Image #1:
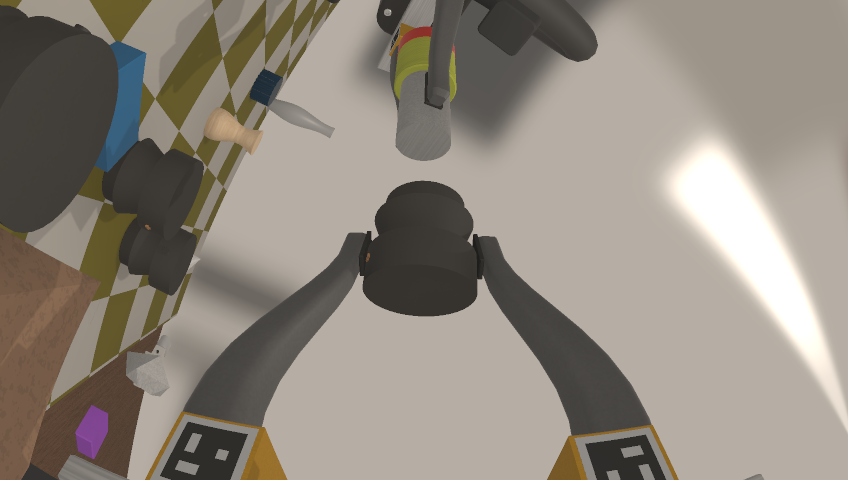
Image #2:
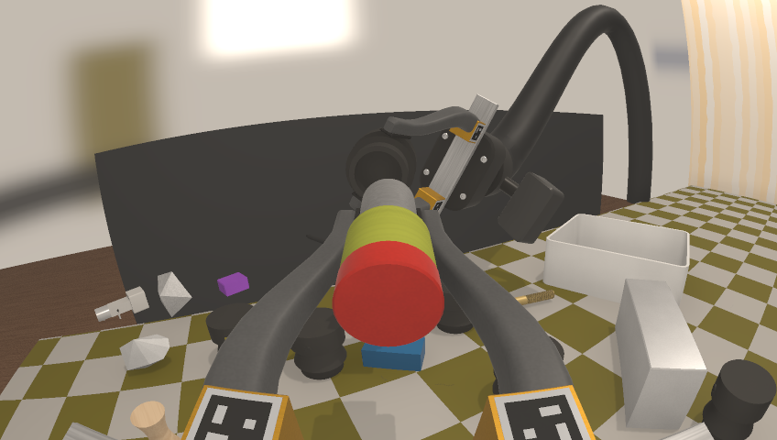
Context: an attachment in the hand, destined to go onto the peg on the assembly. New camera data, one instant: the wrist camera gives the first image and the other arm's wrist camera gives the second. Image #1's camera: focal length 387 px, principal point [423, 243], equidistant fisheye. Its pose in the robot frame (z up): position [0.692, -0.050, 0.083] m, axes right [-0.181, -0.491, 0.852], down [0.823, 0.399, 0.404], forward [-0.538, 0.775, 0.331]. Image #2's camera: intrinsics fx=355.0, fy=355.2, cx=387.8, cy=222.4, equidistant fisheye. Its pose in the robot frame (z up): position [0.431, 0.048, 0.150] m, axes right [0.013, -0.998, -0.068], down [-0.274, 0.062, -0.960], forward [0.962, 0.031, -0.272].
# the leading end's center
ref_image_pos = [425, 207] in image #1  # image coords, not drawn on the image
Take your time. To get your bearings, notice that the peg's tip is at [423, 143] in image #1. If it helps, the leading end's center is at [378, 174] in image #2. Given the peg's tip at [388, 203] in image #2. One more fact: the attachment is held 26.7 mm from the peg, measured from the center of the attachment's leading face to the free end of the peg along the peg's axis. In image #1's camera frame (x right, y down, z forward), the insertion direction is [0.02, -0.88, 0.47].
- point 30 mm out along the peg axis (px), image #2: [388, 179]
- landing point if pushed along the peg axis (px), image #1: [426, 153]
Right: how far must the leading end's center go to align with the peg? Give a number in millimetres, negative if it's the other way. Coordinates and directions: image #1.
-1
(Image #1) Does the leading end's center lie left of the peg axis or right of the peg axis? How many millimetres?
right, 1 mm
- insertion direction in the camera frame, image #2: [0.00, 0.44, -0.90]
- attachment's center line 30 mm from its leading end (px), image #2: [383, 161]
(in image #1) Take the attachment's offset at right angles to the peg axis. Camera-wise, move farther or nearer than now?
Nearer
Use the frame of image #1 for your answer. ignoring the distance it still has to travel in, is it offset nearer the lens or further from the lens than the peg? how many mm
further from the lens, 6 mm
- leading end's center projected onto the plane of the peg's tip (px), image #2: [376, 195]
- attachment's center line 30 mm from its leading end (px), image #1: [420, 277]
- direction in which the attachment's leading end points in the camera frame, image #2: [-0.08, 0.38, -0.92]
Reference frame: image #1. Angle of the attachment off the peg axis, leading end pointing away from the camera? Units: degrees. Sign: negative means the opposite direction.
6
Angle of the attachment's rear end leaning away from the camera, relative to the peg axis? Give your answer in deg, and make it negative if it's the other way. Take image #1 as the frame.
-6
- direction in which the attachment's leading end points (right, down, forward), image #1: [0.05, -0.83, 0.56]
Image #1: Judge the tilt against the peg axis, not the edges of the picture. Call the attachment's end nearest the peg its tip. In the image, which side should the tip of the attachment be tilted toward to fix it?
Left
